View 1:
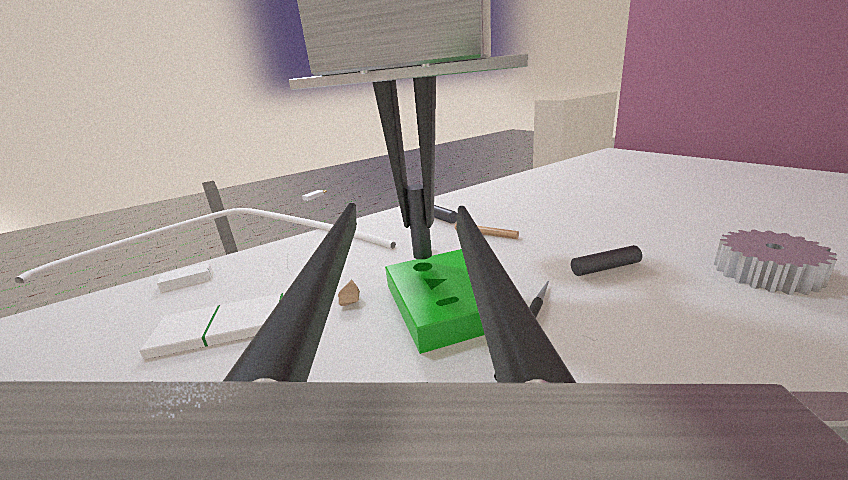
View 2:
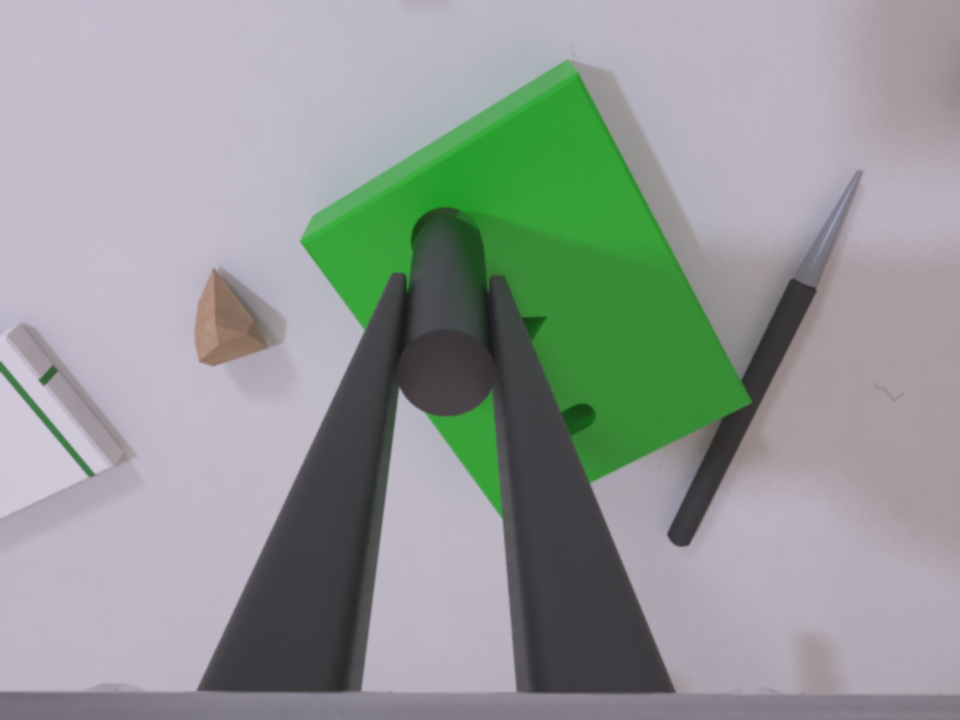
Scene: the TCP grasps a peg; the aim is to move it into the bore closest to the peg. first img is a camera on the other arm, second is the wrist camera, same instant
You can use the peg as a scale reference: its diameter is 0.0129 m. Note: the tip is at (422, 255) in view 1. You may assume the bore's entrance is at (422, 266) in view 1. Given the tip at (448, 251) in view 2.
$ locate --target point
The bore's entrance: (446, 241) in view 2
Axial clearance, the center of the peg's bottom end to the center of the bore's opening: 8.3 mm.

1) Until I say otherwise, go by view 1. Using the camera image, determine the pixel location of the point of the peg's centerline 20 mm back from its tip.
(419, 228)
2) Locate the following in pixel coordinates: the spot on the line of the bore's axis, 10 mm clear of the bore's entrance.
(421, 253)
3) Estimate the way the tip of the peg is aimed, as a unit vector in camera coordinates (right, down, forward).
[0.09, 0.91, 0.40]
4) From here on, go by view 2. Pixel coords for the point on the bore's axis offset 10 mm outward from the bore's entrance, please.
(445, 259)
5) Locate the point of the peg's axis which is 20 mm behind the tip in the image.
(447, 292)
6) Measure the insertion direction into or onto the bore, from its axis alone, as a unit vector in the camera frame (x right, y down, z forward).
[-0.03, -0.44, 0.90]
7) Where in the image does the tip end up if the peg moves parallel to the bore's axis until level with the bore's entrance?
(449, 236)
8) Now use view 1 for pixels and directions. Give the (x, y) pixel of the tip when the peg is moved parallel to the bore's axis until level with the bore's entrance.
(423, 266)
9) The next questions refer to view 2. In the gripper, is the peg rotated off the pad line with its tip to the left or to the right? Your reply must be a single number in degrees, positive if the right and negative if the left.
0
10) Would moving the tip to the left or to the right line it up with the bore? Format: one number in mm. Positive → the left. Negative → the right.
0.5
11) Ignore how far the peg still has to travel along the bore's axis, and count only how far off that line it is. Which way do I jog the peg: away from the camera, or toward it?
away
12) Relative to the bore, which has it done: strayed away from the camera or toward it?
toward
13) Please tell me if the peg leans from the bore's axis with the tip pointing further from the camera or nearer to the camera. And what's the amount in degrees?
0 deg
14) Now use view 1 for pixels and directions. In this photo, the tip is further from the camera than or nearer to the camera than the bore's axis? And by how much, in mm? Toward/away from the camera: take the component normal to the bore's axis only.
further, 0.7 mm
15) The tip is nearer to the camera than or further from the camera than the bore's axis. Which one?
further
